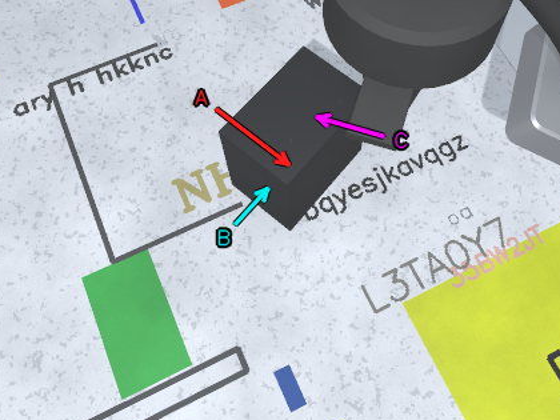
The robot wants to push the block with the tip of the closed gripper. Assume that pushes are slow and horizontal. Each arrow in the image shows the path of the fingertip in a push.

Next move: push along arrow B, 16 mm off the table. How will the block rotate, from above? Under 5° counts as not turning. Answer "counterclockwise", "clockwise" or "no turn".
no turn
